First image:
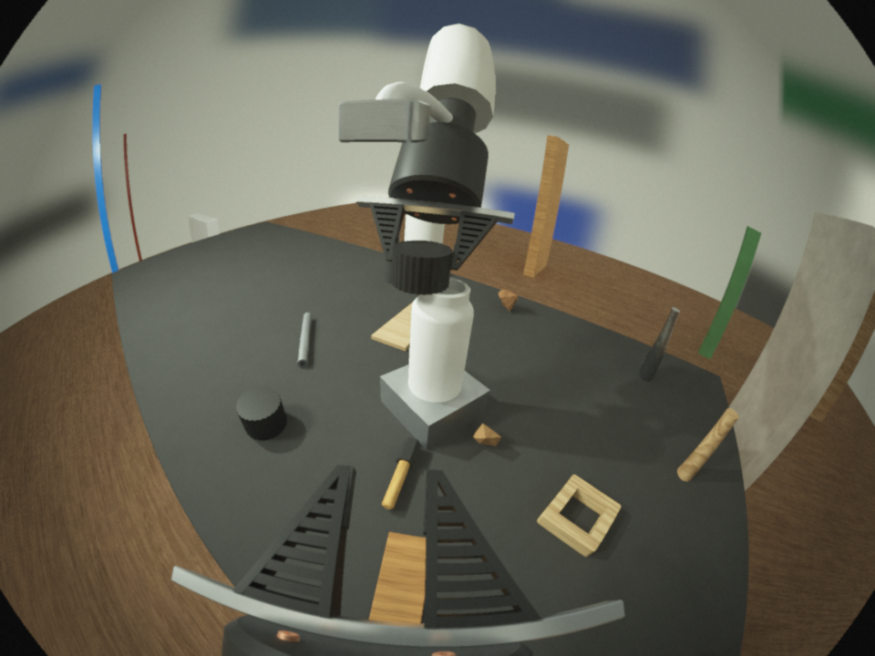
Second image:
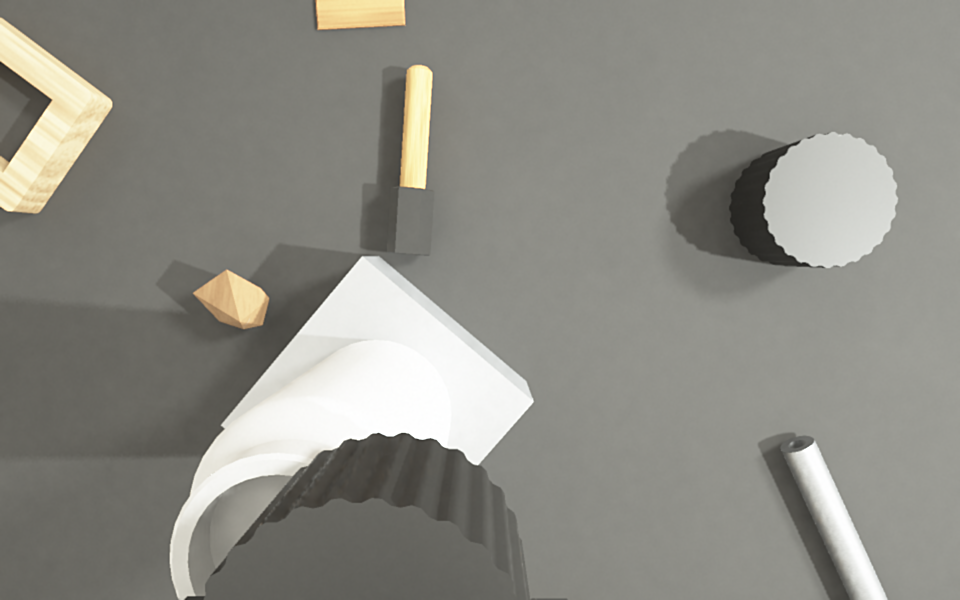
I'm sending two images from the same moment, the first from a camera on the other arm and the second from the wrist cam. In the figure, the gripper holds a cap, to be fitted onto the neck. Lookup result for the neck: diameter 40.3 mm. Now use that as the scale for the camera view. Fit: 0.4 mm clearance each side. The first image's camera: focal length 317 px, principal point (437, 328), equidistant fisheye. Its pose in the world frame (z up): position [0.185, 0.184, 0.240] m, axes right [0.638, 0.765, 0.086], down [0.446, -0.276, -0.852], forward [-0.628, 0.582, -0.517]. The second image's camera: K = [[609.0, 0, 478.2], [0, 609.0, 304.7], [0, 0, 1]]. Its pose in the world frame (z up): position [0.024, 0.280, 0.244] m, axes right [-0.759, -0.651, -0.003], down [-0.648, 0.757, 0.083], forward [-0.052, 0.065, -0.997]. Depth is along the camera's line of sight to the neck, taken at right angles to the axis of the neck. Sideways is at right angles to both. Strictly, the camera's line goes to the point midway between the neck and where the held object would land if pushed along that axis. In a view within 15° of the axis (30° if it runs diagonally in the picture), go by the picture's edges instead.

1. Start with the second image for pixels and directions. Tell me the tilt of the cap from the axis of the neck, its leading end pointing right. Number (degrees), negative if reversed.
0

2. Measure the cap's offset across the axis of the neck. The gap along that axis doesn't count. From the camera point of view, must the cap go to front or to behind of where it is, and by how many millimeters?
To behind, 10 mm

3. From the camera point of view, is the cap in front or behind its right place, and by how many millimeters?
In front, 10 mm

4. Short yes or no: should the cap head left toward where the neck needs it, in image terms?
Yes

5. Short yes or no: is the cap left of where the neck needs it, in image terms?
No

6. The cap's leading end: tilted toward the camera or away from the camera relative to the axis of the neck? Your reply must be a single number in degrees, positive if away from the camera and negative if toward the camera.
0

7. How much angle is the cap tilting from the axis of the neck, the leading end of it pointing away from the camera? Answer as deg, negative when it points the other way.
0
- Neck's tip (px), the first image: (445, 285)
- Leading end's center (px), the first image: (420, 282)
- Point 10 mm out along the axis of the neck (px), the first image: (446, 274)
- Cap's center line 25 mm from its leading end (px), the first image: (422, 253)
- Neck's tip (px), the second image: (279, 563)
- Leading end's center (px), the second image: (393, 558)
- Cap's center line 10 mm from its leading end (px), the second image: (384, 589)
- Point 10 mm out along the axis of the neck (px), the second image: (259, 594)
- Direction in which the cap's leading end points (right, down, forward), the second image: [0.00, -0.08, 1.00]
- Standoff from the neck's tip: 0 mm
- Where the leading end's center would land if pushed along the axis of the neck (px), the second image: (393, 558)
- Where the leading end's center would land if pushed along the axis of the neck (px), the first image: (420, 282)
